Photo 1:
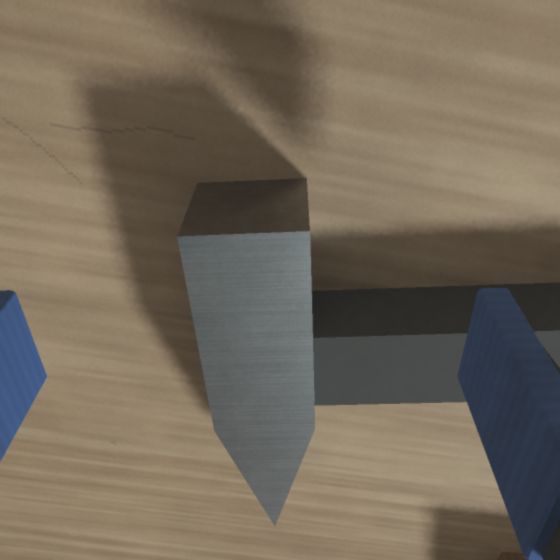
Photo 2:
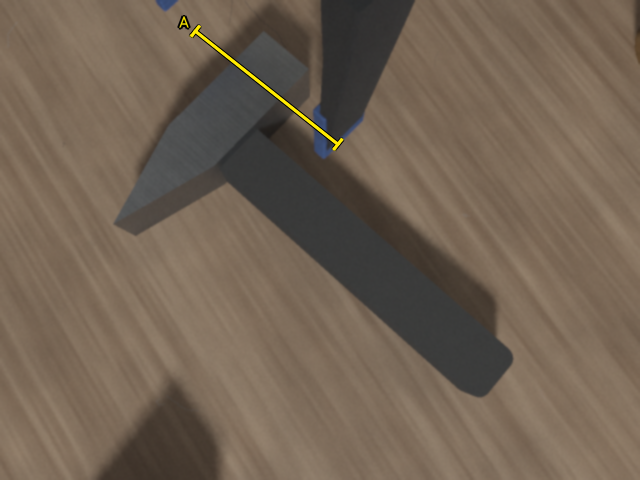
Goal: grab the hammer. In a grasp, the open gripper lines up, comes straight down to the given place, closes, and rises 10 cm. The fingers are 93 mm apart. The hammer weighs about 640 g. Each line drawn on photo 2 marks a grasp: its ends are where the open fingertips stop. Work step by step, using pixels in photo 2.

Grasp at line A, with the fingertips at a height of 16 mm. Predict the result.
Open fingertips: [195, 31] and [337, 144]
Way in: clear.
The fingers overlap it by 13 mm from their tips.
Width at the pads: 29 mm
Once gripped, the pads press on it head-on.
Weight: about 640 g
Center of mass: [236, 140], 30 mm horizontally from the middle of where it's gripped
The pads can hold that.
Answer: It's held firmly, and lifts cleanly.
